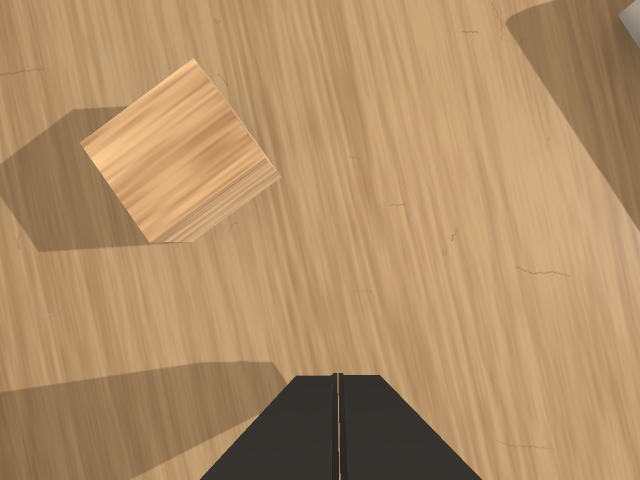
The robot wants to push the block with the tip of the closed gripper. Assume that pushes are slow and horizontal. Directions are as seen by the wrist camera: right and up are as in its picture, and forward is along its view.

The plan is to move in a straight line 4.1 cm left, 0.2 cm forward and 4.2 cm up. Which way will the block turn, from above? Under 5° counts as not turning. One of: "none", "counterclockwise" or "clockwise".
clockwise

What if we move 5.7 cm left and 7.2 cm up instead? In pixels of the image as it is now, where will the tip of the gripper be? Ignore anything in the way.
[72, 50]
